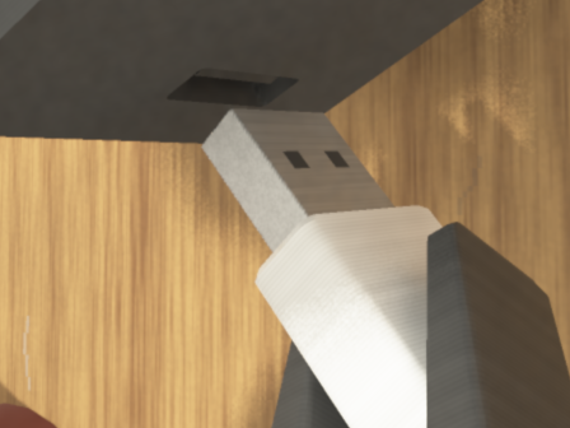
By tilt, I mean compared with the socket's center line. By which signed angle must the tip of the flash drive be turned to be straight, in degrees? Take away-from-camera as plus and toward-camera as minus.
-8°
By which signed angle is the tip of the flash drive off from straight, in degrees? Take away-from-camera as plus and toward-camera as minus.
+8°
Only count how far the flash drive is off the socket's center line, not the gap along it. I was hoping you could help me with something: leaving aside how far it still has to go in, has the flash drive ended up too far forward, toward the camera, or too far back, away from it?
forward
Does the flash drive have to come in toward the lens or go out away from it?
out
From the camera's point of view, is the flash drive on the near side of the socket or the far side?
The near side.
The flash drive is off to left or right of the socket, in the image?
Right
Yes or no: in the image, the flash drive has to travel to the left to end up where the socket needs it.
Yes
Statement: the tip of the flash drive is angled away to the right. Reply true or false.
false
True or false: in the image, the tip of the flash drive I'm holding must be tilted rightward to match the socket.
True
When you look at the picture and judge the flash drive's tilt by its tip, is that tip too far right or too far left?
The tip is too far left.
